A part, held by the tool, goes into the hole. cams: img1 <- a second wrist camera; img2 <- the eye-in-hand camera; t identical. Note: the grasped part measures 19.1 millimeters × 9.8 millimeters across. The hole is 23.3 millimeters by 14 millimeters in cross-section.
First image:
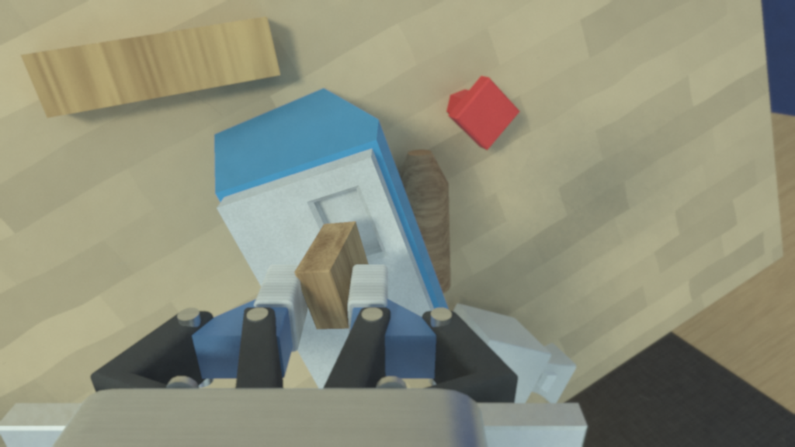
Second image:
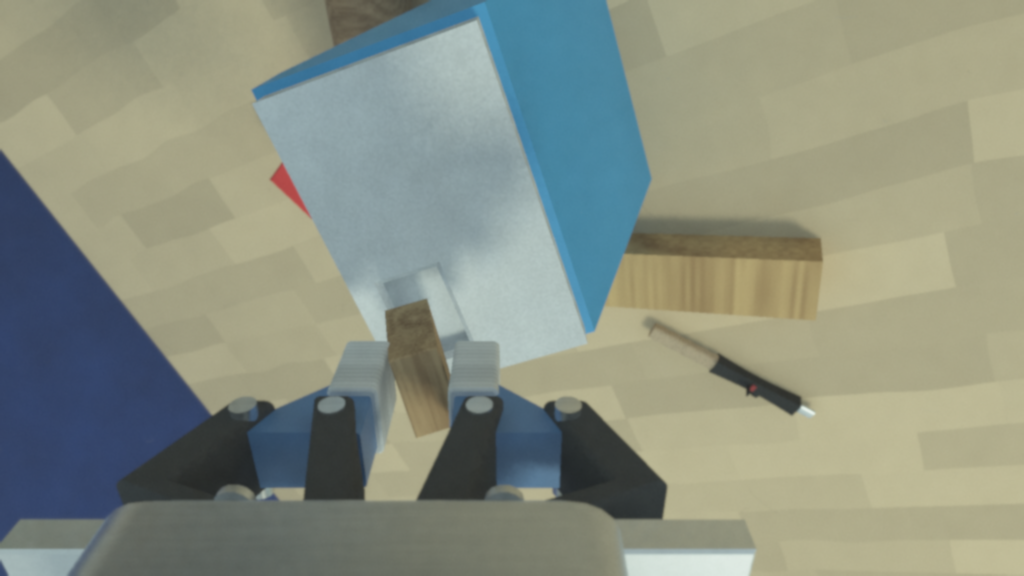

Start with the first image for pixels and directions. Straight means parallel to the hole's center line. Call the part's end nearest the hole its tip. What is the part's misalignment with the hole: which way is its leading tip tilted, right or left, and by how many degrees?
Right, 11 degrees
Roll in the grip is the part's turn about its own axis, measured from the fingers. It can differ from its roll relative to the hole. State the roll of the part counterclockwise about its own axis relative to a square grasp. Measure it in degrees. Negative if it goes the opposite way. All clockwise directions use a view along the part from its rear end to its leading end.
13
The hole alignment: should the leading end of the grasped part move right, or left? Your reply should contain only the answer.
left
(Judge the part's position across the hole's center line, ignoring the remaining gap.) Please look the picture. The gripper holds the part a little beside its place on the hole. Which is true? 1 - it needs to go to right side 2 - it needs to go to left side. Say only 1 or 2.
2
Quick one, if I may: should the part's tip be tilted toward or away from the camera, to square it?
Away
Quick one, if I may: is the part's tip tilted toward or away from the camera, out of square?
Toward
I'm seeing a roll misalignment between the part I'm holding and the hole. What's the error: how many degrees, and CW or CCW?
7° CW
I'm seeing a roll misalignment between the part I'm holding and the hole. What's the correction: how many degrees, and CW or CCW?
7° CCW
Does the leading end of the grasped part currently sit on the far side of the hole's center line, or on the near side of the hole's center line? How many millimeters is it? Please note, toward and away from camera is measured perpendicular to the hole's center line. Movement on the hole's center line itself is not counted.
0 mm
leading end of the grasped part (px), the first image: [348, 249]
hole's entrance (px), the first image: [348, 229]
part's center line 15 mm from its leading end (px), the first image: [332, 281]
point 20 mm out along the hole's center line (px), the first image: [342, 264]
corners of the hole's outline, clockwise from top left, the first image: [312, 204], [356, 190], [382, 253], [341, 265]
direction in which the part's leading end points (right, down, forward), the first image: [0.20, -0.52, 0.83]
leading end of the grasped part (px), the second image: [417, 339]
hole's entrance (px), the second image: [427, 317]
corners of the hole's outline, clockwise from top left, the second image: [381, 285], [436, 268], [470, 347], [419, 362]
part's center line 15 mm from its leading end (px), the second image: [423, 372]
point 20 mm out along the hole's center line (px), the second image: [417, 363]
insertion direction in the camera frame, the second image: [0.00, -0.47, 0.88]
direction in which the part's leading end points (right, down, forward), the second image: [-0.20, -0.39, 0.90]
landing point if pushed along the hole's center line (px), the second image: [423, 315]
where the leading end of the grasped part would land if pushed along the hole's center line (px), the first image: [351, 231]
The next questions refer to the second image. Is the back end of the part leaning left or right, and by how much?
Right, 10°
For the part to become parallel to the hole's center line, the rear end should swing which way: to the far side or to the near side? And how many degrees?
7° to the far side
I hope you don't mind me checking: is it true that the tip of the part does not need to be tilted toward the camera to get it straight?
No
